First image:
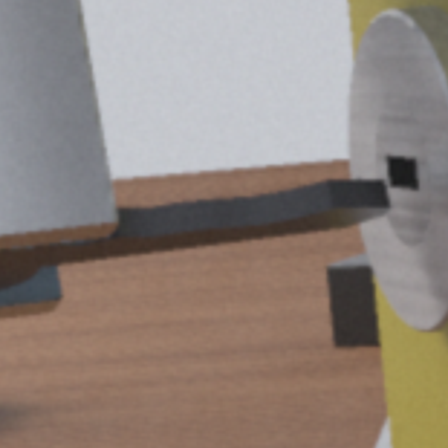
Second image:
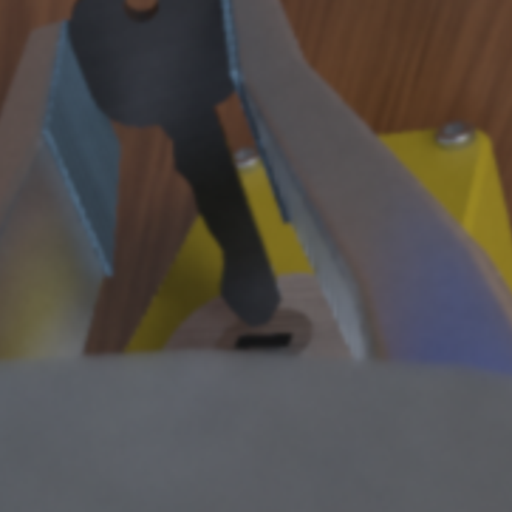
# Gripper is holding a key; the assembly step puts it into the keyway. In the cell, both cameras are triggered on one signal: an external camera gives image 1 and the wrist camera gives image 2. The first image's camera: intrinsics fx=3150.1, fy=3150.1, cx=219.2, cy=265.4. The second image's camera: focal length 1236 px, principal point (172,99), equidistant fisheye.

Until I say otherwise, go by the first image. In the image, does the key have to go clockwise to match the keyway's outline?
Yes.
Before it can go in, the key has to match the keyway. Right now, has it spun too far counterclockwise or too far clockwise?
counterclockwise
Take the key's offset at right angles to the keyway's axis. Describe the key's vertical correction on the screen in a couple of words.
Move it up
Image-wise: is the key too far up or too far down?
Too far down
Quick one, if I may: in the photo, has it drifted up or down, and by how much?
Down, 2.1 mm
